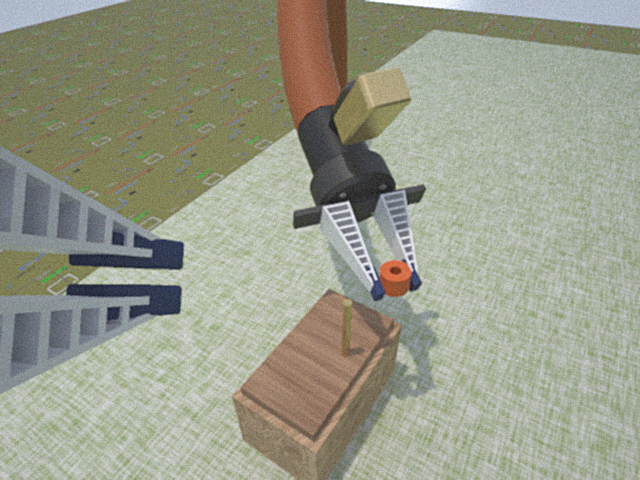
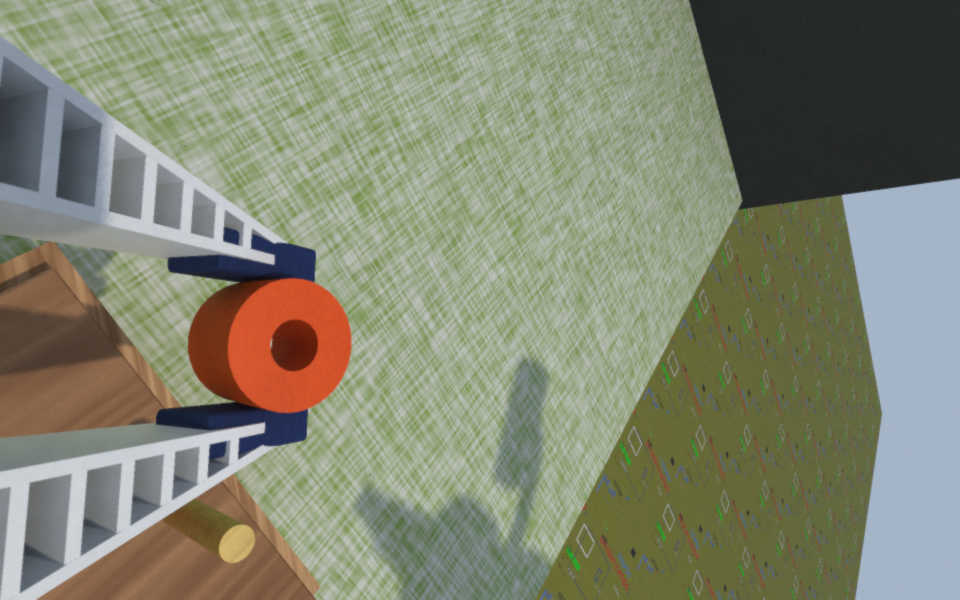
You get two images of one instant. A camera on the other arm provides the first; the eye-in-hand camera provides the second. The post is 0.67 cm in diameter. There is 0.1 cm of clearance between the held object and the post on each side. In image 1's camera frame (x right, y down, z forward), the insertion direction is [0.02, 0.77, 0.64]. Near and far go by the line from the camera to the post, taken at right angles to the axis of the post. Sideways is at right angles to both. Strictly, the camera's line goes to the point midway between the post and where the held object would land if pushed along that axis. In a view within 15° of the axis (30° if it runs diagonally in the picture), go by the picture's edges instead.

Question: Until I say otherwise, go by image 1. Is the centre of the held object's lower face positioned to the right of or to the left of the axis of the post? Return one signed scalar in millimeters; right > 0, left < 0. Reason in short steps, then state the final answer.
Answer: Leading end at (393, 286), post at (347, 302)
Gap along the axis ≈ 2.8 mm
Pushed straight on, it lands at (393, 289)
Its miss has a component of 44.6 px right
Scale that way ≈ 1.37 px/mm
Offset = 44.6 / 1.37 = 32.6 mm
Answer: 32.6

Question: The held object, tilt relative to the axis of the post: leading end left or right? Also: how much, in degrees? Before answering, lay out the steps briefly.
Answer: Leading end at (393, 286)
10 mm back along its center line: (394, 276)
If it were straight, that would be at (395, 276)
The difference has a component of 0.3 px left
At about 1.4 px/mm, that's 0.3 / 1.4 = 0.2 mm
Its rear end leans asin(0.2 / 10) = 1° that way, so its leading end points right
Answer: right, 1°

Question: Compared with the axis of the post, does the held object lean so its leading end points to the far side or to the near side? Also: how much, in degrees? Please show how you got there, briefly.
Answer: Leading end at (393, 286)
10 mm back along its center line: (394, 276)
If it were straight, that would be at (395, 276)
The difference has a component of 0.1 px to the near side
At about 0.95 px/mm, that's 0.1 / 0.95 = 0.1 mm
Its rear end leans asin(0.1 / 10) = 1° that way, so its leading end points to the far side
Answer: far side, 1°

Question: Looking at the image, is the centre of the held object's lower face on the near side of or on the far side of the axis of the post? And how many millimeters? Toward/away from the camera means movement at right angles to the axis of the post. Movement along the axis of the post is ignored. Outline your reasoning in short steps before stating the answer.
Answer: Image 1: leading end at (393, 286), post at (347, 302)
Image 2: leading end at (250, 341), post at (237, 543)
Let g be the gap along the axis, d the offset away from image 1's camera, and s the offset to the right in image 1
s ≈ 32.6 mm
In image 1 it looks 13.6 mm out along the axis: 0.67 g + 0.74 d - 0.06 s = 13.6
In image 2 it looks -18.7 mm out along the axis: 0.51 g - 0.85 d - 0.14 s = -18.7
Solving: g = 2.9 mm, d = 18.4 mm
Answer: far side, 18.4 mm
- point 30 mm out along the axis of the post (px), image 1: (348, 272)
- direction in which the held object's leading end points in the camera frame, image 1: [0.05, 0.76, 0.65]
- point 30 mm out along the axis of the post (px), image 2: (326, 594)
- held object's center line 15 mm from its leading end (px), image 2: (290, 344)
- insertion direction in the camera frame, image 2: [-0.73, 0.04, 0.68]
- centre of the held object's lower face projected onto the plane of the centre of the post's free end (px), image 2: (243, 341)
